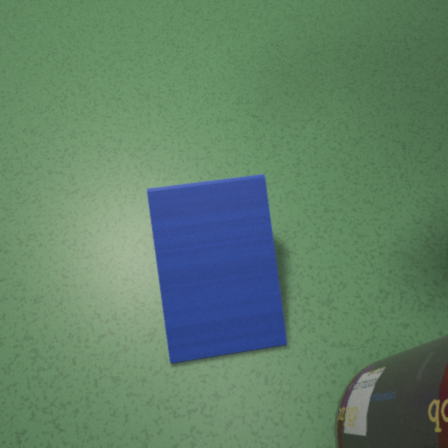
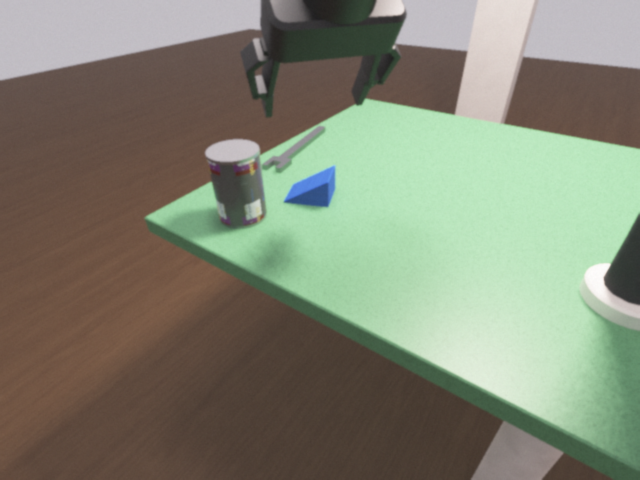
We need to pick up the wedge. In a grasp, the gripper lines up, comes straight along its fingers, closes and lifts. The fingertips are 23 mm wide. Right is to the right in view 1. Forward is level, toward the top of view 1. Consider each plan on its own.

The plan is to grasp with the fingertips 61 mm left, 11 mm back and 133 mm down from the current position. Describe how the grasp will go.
It slips out of the fingers as they lift.

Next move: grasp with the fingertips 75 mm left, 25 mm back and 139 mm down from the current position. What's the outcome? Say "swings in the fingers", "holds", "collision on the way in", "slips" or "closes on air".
slips

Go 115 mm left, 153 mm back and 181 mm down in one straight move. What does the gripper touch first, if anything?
The can
